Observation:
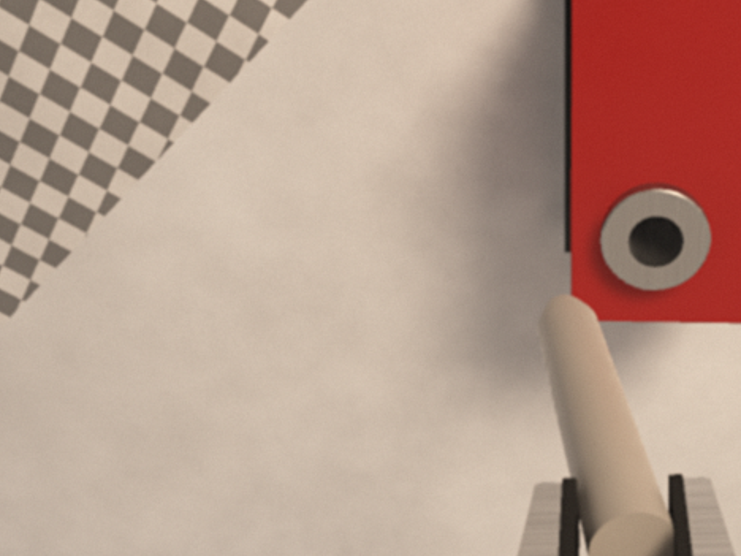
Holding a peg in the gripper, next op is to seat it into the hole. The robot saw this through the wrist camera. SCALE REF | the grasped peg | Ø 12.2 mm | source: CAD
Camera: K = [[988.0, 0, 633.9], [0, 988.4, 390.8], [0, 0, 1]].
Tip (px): (563, 314)
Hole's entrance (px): (656, 242)
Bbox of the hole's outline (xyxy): [628, 216, 683, 267]
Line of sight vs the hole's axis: 25°
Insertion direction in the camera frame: [-0.03, -0.55, 0.84]
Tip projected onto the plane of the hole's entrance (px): (567, 240)

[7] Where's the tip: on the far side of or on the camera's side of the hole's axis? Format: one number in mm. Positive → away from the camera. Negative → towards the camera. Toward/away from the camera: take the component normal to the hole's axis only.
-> -1.2

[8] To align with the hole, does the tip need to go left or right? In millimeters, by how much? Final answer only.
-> Right, 20.8 mm

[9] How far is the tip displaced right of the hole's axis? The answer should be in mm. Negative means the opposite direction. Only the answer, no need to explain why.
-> -20.8

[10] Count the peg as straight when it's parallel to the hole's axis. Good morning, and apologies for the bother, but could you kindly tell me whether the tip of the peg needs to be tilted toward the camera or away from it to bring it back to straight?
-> Toward

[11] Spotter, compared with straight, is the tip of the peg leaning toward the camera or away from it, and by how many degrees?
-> Away from the camera, 5°

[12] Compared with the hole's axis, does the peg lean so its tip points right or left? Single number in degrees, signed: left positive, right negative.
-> 8
